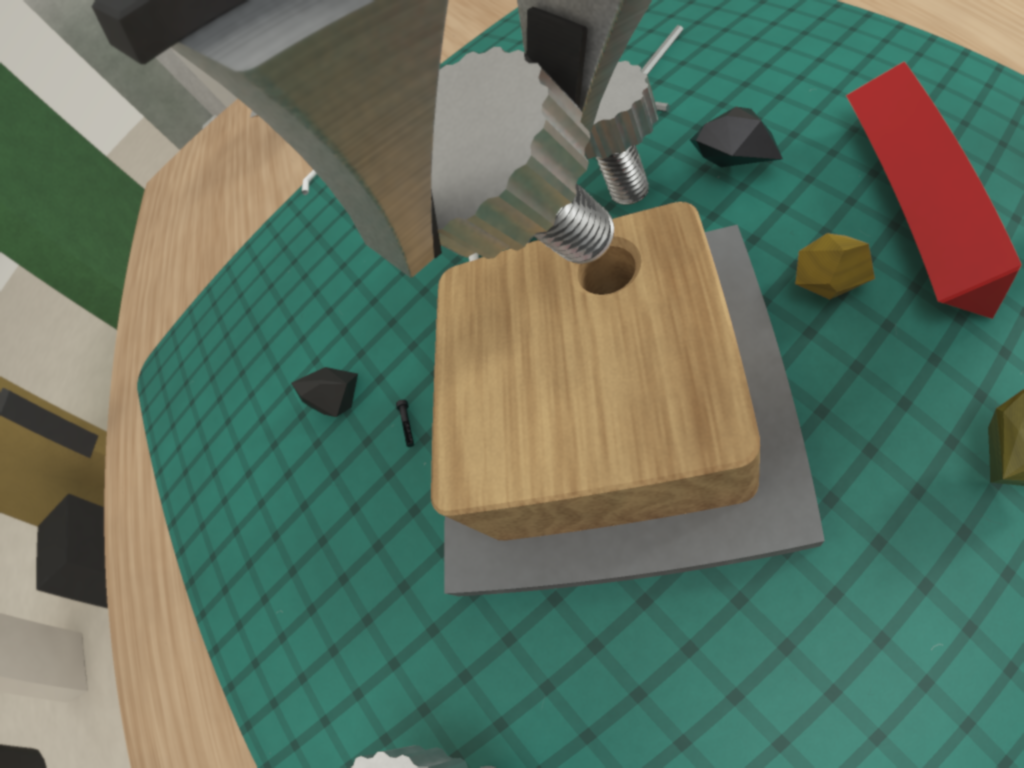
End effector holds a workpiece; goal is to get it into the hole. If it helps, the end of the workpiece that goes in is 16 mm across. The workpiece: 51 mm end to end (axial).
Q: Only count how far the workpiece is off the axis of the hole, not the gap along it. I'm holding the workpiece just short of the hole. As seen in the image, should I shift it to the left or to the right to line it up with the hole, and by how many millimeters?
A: To the right, 1.0 mm
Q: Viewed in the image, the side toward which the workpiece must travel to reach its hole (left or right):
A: Right
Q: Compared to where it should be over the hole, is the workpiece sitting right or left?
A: left
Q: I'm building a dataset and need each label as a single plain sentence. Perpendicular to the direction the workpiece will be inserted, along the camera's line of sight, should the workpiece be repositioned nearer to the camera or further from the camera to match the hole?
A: It should be repositioned further from the camera.
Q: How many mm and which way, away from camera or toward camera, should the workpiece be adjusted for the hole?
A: 1.6 mm away from the camera.
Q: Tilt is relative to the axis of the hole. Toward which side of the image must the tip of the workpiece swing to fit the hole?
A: Left
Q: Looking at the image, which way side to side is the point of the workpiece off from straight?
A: Right
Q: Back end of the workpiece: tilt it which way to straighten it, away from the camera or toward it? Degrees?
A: Away from the camera, 11.0°
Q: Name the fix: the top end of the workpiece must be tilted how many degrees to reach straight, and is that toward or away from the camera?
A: 11.0 degrees away from the camera
